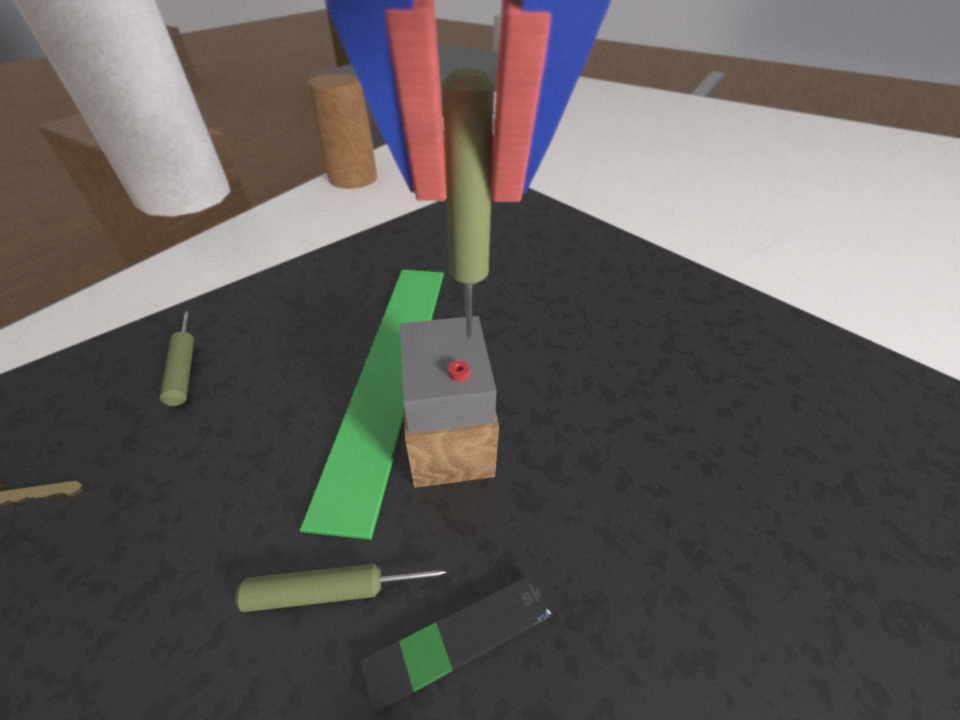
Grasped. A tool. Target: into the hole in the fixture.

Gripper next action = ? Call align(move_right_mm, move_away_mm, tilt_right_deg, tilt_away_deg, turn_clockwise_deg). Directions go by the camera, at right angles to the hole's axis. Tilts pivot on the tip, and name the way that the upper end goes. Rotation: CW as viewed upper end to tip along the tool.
align(-3.5, 6.4, 0, 0, 0)
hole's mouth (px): x=458, y=367
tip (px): x=468, y=339
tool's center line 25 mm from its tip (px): x=468, y=273
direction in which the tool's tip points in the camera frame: [-0.02, 0.70, 0.72]
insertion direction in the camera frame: [-0.02, 0.70, 0.72]
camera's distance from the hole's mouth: 15.7 cm
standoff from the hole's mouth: 0.020 m
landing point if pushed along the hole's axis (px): x=469, y=381
